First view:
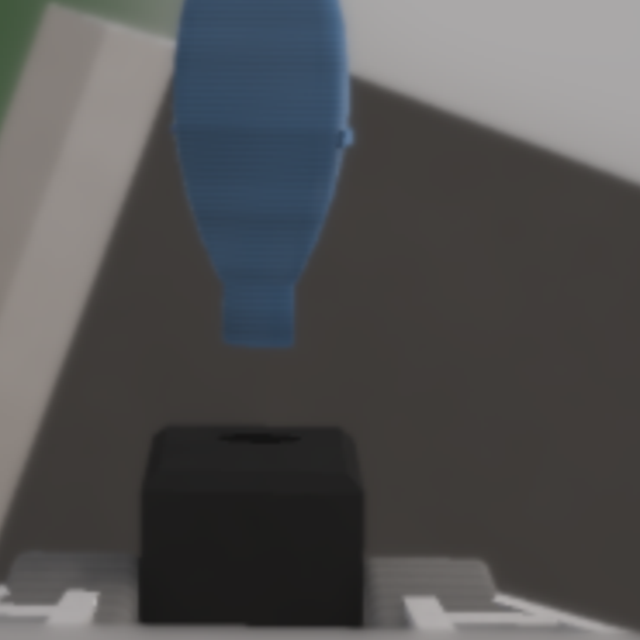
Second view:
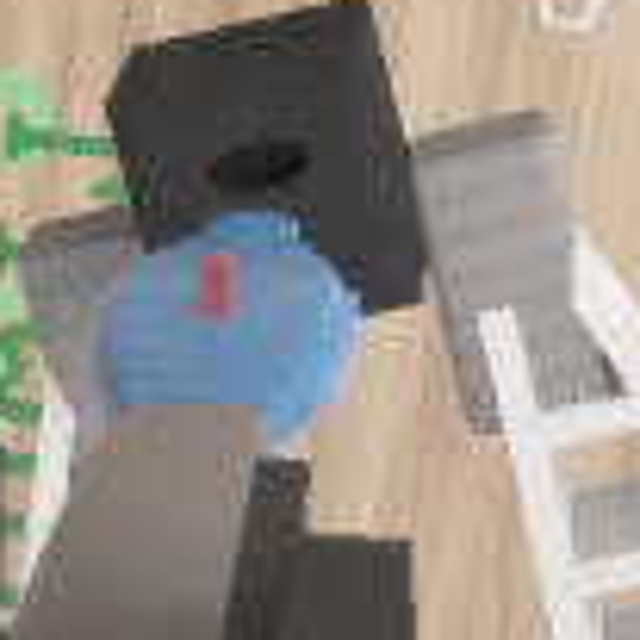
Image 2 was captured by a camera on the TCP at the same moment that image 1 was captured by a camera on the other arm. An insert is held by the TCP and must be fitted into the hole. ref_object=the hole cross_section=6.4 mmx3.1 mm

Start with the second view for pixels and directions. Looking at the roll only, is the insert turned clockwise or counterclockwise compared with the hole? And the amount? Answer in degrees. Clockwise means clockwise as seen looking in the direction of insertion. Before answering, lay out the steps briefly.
Across its tip, its midline runs from (205, 227) to (298, 228)
Matched to the hole, that would run from (207, 238) to (297, 217)
So it's rolled about 15° clockwise
Answer: Clockwise, 15°

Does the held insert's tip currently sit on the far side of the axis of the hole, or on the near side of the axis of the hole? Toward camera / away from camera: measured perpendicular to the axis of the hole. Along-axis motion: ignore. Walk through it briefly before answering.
The second view: tip at (252, 227), hole at (258, 166)
The first view: tip at (257, 344), hole at (258, 438)
Let g be the gap along the axis, d the offset away from the second view's camera, and s the offset to the right in the second view
s ≈ 0.6 mm
In the second view it looks 3.6 mm out along the axis: 0.28 g + 0.96 d - 0.01 s = 3.6
In the first view it looks 7.0 mm out along the axis: 0.97 g - 0.2 d - 0.11 s = 7.0
Solving: g = 7.6 mm, d = 1.5 mm
Answer: Far side

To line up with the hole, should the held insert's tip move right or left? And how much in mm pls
Left, 0.6 mm
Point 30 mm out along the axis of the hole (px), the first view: (265, 46)
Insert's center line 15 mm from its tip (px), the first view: (259, 146)
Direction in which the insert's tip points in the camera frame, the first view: [-0.01, 1.00, 0.06]
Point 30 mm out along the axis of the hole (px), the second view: (214, 328)
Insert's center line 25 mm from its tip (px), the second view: (211, 375)
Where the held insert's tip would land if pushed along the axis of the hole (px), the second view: (261, 191)
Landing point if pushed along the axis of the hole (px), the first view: (255, 443)
